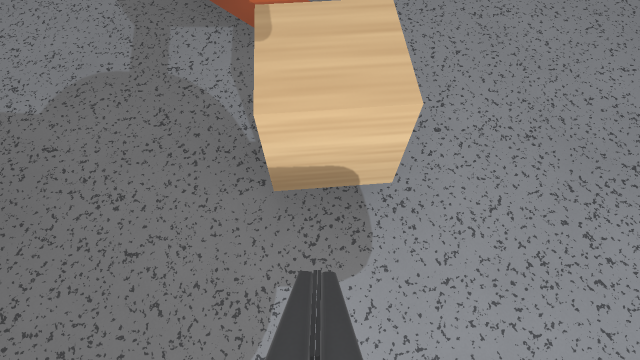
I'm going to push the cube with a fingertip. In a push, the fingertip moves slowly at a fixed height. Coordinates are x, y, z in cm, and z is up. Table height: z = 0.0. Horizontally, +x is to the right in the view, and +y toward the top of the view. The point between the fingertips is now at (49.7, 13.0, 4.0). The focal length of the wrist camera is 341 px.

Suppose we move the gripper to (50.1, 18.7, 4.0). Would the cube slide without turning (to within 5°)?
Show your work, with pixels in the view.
The push goes from (317, 281) to (329, 116).
In the view, it goes mostly up.
The center of mass is at (329, 101). Projected to the push's height, it's at (330, 77).
The push's line passes through the center of mass.
Pushing up, through the center of mass, slides it with almost no turn.
Answer: Yes

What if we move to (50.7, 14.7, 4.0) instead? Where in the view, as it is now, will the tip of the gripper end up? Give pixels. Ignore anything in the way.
(350, 223)

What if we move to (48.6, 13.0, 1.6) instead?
(285, 296)

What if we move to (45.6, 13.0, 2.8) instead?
(181, 289)
